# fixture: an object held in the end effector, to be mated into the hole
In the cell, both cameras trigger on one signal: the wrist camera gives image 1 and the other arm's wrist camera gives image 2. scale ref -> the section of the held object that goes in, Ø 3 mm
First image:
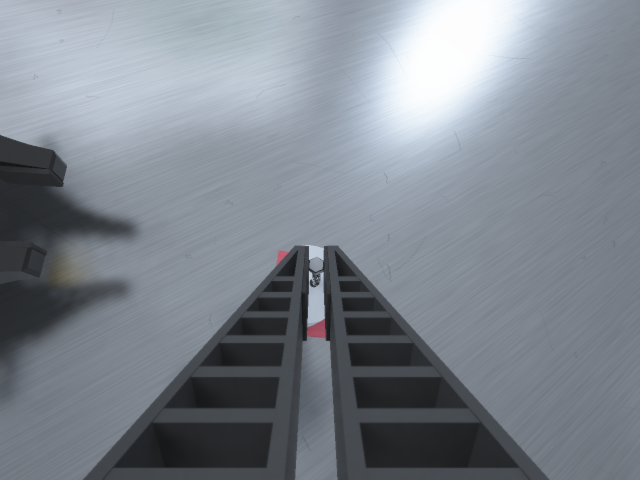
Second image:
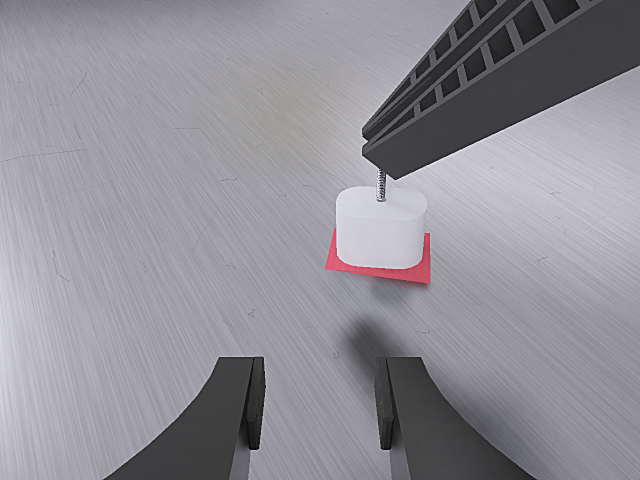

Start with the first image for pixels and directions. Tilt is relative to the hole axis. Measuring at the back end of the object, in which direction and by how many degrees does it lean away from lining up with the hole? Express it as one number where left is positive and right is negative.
+11°
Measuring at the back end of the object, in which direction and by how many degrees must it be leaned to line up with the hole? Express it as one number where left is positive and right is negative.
-11°
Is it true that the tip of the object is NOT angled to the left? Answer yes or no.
yes
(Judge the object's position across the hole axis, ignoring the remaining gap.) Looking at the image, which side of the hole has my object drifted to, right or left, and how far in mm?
Right, 0.9 mm
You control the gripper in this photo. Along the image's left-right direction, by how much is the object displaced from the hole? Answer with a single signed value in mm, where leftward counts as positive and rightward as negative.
-0.9 mm
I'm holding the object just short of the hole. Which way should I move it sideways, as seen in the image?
Left.
